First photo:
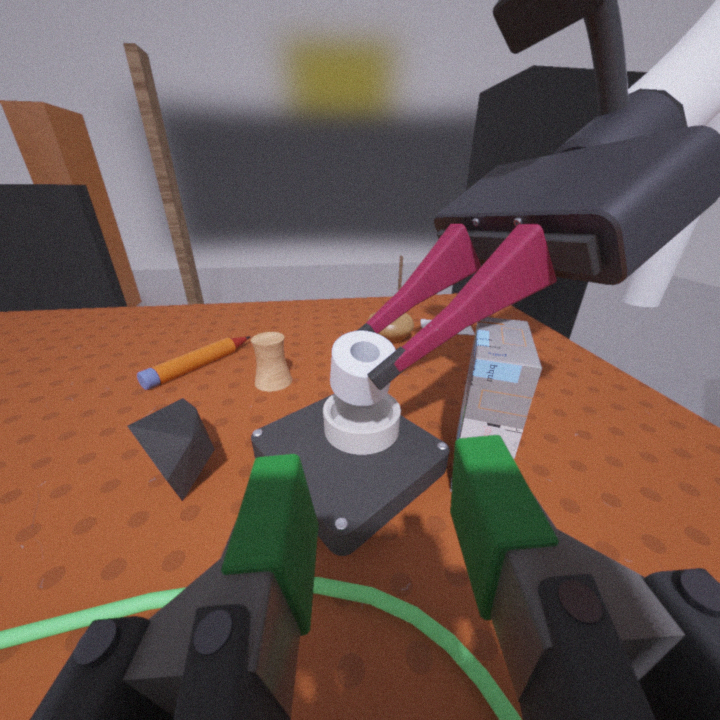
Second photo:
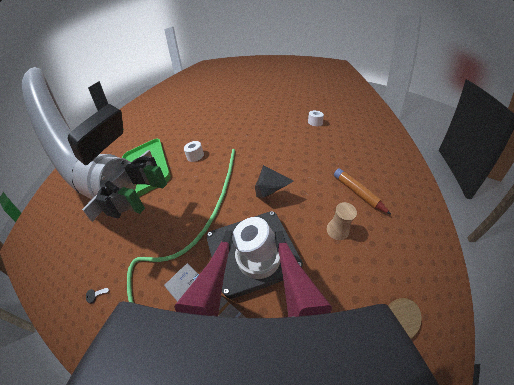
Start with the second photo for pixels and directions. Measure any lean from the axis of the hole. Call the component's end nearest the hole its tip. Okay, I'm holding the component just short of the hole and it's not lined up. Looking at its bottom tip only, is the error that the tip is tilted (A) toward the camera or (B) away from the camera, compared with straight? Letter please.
A
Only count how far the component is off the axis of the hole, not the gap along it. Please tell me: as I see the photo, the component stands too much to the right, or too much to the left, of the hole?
Too much to the right
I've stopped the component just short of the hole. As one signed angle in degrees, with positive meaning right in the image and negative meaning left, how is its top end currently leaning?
-19°
